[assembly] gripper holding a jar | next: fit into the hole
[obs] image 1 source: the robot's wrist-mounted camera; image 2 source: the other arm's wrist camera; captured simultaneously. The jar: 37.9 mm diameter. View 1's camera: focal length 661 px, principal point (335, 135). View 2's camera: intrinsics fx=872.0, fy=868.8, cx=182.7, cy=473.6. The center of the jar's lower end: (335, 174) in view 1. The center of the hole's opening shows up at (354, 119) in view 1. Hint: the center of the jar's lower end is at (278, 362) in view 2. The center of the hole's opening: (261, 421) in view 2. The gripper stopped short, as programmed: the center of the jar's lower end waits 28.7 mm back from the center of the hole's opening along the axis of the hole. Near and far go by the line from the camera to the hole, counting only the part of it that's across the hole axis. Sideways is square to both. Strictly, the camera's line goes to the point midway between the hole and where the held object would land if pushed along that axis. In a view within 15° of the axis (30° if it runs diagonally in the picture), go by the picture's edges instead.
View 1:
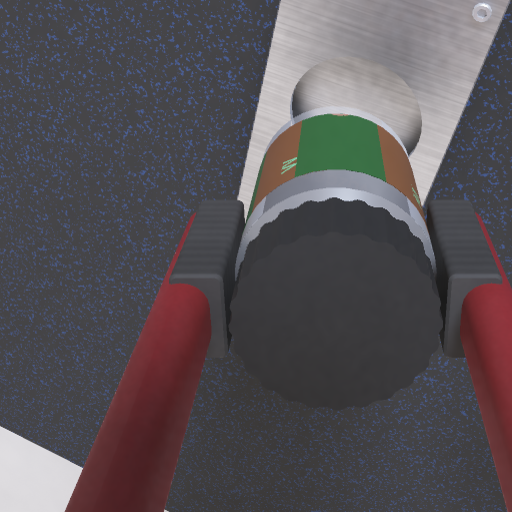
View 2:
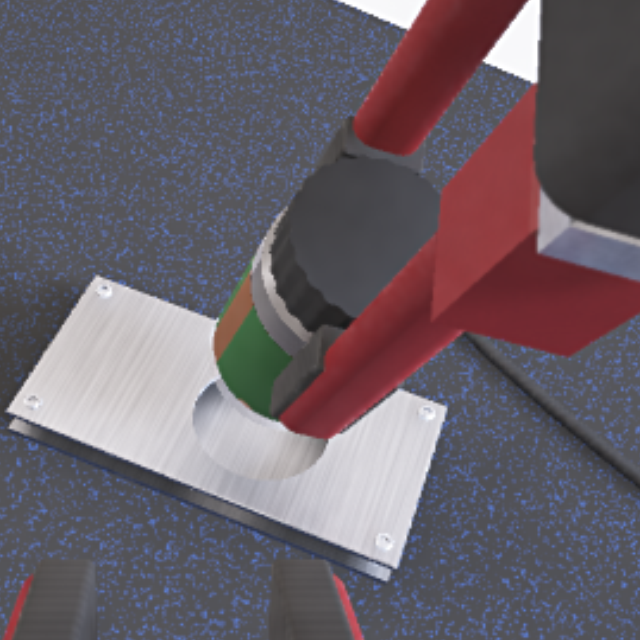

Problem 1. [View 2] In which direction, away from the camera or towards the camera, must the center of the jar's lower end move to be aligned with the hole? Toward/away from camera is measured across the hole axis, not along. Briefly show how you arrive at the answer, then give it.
View 2: leading end at (278, 362), hole at (261, 421)
View 1: leading end at (335, 174), hole at (354, 119)
Let g be the gap along the axis, d the offset away from view 2's camera, and s the offset to the right in view 2
s ≈ 0.0 mm
In view 2 it looks 15.5 mm out along the axis: 0.59 g + 0.81 d = 15.5
In view 1 it looks 1.6 mm across the axis (right is positive): -0.97 d - 0.22 s = 1.6
Solving: g = 28.5 mm, d = -1.6 mm
Answer: away
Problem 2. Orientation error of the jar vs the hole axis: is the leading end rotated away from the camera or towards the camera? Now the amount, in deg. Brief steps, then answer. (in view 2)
Leading end at (278, 362)
50 mm back along its center line: (357, 266)
If it were straight, that would be at (323, 210)
The difference has a component of 37.1 px towards the camera
At about 3.43 px/mm, that's 37.1 / 3.43 = 10.8 mm
Its tail end leans asin(10.8 / 50) = 12° that way, so its leading end points away from the camera
Answer: 12° away
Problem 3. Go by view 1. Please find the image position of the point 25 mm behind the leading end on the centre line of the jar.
(335, 222)
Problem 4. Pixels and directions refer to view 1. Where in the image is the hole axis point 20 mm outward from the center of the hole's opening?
(337, 155)
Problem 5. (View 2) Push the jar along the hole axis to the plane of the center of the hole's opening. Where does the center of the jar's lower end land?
(260, 425)
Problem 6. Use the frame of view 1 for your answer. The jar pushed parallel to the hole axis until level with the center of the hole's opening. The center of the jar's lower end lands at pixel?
(359, 120)
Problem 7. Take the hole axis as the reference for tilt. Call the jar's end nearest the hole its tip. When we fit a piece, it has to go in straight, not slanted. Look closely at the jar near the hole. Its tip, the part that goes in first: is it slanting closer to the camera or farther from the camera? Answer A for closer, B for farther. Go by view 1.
B
